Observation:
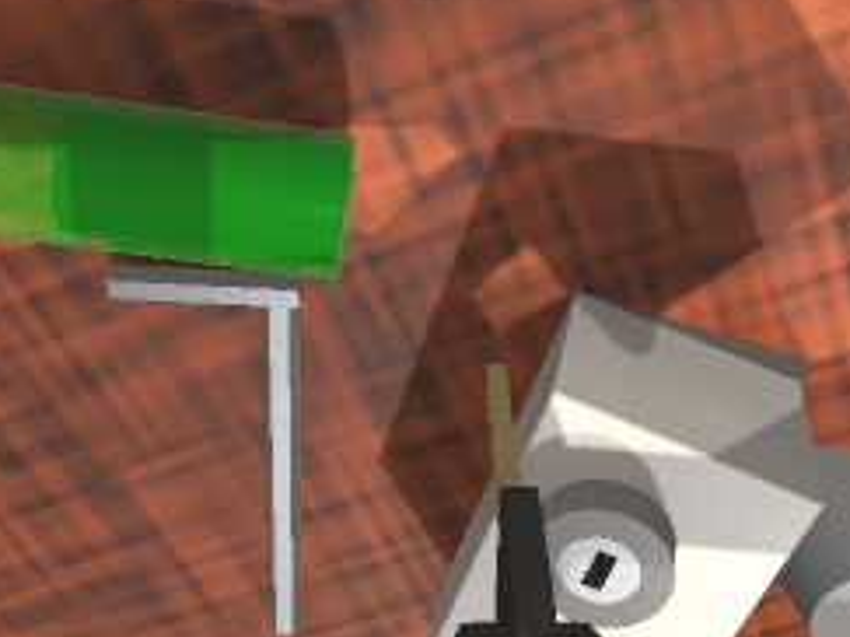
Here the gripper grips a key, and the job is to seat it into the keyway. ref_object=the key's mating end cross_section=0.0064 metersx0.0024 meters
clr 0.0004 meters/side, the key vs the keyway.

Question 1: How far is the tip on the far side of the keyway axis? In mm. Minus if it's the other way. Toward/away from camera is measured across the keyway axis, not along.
-34.0
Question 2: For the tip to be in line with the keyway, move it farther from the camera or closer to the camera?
farther
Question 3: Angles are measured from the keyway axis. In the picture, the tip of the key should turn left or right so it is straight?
right
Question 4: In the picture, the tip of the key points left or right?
left
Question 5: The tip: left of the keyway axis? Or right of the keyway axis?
left
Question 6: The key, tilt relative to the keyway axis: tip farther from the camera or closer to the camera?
closer
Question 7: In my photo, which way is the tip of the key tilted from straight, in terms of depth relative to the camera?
Toward the camera
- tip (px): [495, 369]
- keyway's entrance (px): [599, 570]
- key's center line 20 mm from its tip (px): [506, 468]
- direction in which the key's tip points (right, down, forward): [0.00, -0.52, 0.86]
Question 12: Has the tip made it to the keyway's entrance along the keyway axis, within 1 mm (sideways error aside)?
no
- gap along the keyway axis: 6.2 mm
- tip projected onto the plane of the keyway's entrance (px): [503, 348]
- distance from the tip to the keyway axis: 39.4 mm
